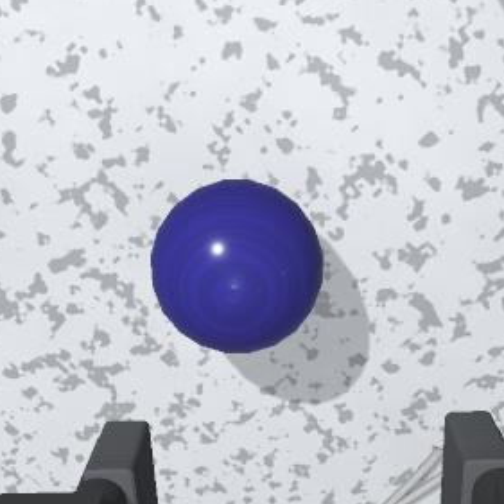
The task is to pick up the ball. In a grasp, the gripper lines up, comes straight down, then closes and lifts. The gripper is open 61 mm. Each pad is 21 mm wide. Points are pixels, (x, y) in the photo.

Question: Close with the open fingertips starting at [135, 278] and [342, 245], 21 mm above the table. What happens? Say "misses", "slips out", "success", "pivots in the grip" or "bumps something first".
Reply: success
